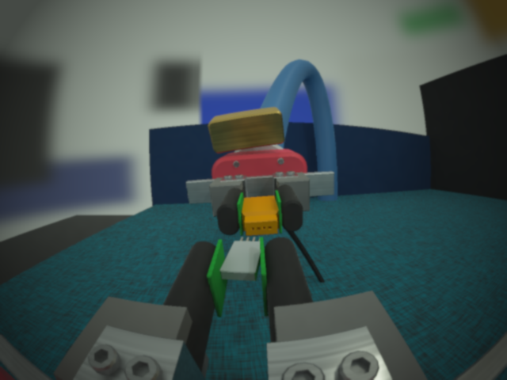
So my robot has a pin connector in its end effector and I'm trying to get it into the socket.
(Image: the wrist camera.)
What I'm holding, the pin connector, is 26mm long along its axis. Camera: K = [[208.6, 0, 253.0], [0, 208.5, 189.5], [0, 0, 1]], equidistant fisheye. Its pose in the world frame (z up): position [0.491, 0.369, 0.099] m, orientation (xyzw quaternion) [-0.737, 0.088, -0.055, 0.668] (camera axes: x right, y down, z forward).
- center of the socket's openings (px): (261, 228)
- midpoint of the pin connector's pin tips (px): (251, 237)
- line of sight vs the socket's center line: 25°
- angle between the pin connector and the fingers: 9°
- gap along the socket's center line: 8.6 mm
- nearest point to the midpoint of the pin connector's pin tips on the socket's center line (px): (262, 237)
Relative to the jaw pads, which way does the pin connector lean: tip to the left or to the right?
right
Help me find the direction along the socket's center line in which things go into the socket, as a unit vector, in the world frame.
[0.21, 0.97, 0.15]
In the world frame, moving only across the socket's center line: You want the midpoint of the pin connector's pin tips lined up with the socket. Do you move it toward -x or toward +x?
+x
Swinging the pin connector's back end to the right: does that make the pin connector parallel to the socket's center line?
yes
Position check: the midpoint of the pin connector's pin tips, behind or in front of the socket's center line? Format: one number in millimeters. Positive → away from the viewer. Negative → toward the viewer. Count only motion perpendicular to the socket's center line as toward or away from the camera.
0.3
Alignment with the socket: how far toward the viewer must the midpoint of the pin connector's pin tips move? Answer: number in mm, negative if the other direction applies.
0.3
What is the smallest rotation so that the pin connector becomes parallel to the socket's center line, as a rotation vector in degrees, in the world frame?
[-1, -1, 9]
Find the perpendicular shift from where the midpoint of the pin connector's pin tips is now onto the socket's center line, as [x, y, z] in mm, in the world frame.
[4.3, -1.0, 0.2]
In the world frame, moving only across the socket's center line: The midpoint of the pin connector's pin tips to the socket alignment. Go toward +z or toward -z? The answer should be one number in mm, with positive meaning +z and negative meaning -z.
0.2
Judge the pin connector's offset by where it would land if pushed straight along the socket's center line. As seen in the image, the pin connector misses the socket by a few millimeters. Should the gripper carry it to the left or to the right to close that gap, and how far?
To the right, 4.4 mm
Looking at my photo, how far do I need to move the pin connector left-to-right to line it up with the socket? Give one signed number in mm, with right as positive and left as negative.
+4.4 mm
